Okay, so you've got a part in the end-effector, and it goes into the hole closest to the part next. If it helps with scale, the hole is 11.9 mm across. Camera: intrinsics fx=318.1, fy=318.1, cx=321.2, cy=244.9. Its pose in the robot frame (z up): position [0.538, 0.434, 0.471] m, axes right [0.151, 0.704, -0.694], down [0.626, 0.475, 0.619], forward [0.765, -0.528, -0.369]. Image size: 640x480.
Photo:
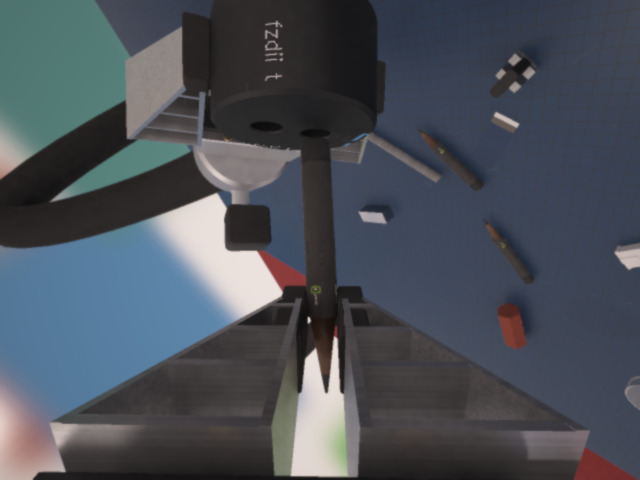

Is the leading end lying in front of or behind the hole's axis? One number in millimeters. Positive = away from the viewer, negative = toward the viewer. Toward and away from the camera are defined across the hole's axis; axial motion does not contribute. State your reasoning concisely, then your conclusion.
Leading end at (315, 142), hole at (315, 134)
Gap along the axis ≈ 4.6 mm
Pushed straight in, it lands at (315, 130)
Its miss has a component of 4.4 px toward the viewer
Scale that way ≈ 0.86 px/mm
Offset = 4.4 / 0.86 = 5.1 mm
So: -5.1
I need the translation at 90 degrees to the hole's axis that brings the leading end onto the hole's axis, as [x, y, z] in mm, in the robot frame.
[3.9, -2.7, -2.0]
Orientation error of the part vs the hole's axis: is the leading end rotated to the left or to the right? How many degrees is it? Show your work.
Leading end at (315, 142)
50 mm back along its center line: (321, 274)
If it were straight, that would be at (314, 273)
The difference has a component of 6.4 px to the right
At about 2.67 px/mm, that's 6.4 / 2.67 = 2.4 mm
Its rear end leans asin(2.4 / 50) = 3° that way, so its leading end points to the left
So: Left, 3 degrees
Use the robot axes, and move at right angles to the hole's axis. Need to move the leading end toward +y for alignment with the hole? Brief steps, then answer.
Move to the right ≈ 0.2 mm, along [0.17, 0.69, -0.70]
Move away from the viewer ≈ 5.1 mm, along [0.75, -0.55, -0.37]
y: 0.2 × 0.69 + 5.1 × -0.55 = -2.7 mm
So: No
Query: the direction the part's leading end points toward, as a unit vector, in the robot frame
[-0.56, -0.55, -0.62]
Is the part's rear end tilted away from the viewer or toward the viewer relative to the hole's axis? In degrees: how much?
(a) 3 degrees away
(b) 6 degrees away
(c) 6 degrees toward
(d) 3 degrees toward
c
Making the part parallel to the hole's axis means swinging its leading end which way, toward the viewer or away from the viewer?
Toward
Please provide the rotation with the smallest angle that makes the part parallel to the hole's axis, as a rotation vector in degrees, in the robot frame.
[3, 3, -5]
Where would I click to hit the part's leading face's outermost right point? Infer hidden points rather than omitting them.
(327, 141)
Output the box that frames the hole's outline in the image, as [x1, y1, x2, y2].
[300, 129, 330, 139]
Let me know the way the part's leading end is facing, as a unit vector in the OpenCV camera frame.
[-0.05, -1.00, 0.09]
